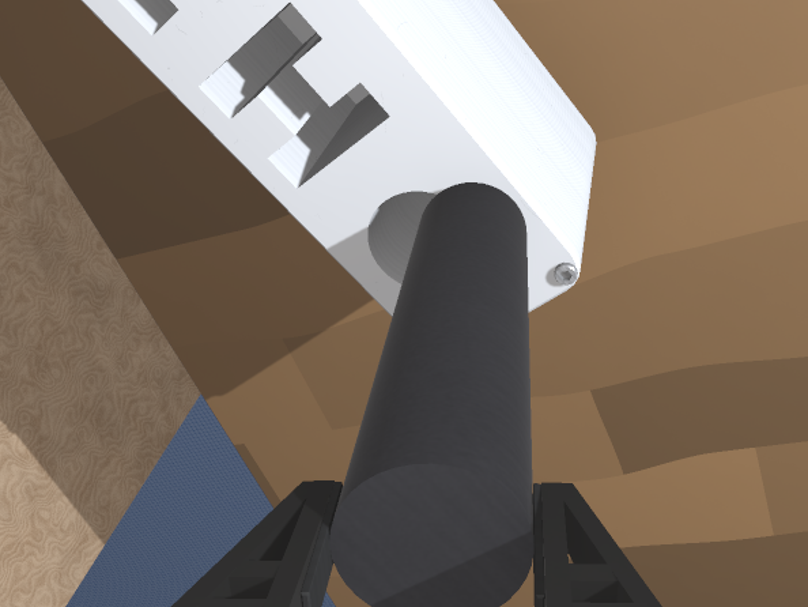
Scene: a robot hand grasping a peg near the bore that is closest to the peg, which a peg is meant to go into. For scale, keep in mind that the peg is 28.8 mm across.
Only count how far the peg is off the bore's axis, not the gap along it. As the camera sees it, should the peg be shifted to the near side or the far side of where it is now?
the far side
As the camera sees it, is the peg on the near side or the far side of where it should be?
the near side
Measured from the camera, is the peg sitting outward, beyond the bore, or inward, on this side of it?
Inward
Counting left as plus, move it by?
11.5 mm
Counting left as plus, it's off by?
-11.5 mm
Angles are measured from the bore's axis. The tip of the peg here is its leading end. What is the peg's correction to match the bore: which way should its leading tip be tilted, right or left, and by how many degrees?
Right, 3 degrees
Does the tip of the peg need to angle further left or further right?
Further right
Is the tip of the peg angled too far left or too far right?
Too far left
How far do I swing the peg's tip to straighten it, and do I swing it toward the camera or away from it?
11°, toward the camera
